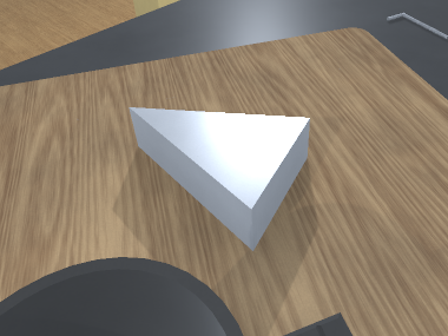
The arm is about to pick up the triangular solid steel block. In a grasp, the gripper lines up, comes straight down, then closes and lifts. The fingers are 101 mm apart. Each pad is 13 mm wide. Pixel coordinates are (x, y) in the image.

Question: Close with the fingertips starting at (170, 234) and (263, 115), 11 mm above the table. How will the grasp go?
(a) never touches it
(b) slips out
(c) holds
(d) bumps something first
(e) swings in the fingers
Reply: c
